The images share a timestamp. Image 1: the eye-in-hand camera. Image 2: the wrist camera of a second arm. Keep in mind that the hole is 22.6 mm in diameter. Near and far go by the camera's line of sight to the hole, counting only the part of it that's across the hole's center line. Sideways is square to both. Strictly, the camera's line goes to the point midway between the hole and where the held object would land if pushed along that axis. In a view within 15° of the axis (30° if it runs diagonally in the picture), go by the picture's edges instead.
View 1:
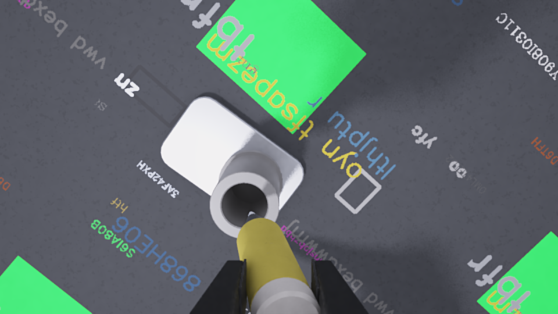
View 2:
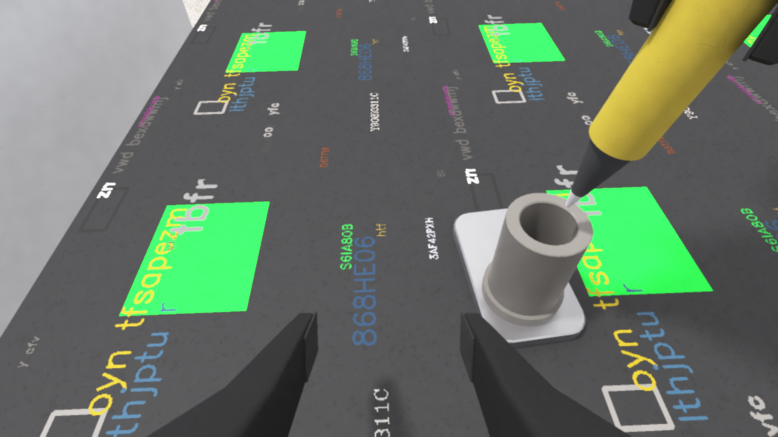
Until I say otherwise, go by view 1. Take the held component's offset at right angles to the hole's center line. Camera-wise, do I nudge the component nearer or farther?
farther
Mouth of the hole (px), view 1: [244, 206]
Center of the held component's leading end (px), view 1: [251, 213]
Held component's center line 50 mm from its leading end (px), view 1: [265, 256]
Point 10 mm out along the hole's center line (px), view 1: [242, 212]
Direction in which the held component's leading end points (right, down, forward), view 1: [-0.16, -0.18, 0.97]
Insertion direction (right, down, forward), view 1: [0.00, -0.18, 0.98]
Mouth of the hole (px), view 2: [549, 222]
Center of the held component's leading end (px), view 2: [567, 205]
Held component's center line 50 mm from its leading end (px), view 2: [649, 97]
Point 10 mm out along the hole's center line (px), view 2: [556, 205]
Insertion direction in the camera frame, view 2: [0.02, 0.66, 0.75]
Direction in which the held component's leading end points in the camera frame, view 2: [-0.09, 0.57, 0.82]
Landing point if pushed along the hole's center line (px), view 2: [558, 227]
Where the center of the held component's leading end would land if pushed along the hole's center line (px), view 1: [252, 205]

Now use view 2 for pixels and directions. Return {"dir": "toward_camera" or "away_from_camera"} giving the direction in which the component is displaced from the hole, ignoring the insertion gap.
{"dir": "toward_camera"}

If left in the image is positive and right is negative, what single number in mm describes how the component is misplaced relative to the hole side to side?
-4 mm

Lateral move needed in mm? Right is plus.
-4 mm
